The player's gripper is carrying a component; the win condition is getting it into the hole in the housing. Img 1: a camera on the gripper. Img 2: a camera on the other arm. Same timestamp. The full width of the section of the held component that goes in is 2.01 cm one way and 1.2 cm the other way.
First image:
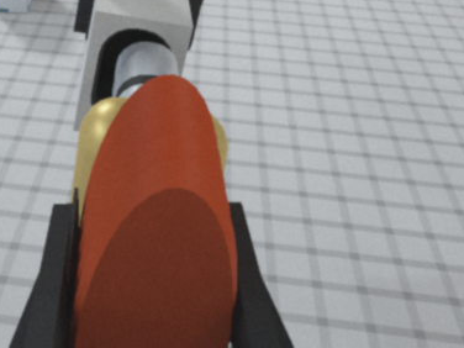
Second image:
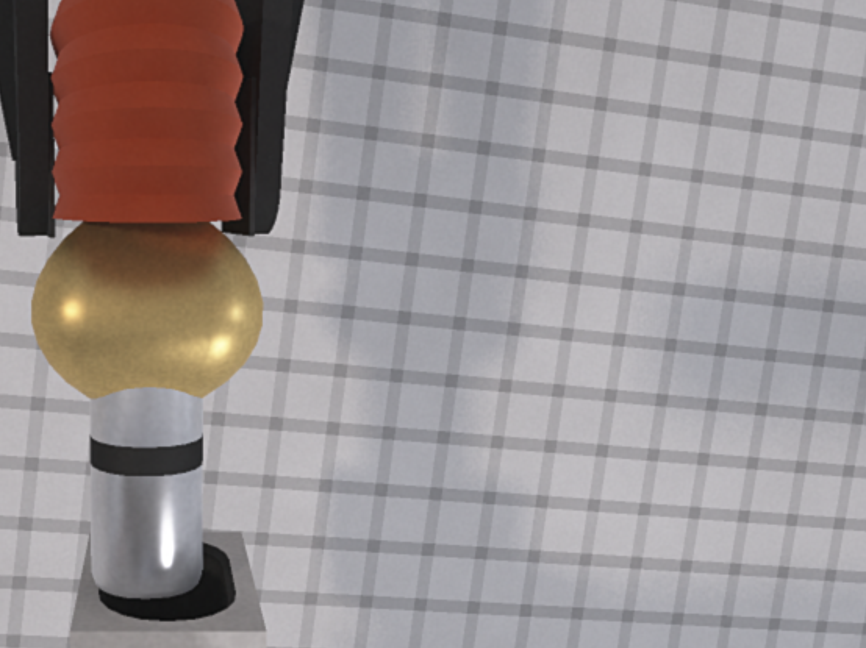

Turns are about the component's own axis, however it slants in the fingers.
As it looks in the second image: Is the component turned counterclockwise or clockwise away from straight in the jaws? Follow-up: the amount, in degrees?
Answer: Clockwise, 8 degrees

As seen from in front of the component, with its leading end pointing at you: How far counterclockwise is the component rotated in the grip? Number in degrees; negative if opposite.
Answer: 8

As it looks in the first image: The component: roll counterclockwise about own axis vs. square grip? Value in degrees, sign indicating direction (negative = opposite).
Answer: -8

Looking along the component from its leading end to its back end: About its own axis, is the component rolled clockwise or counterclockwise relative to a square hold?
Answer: Counterclockwise
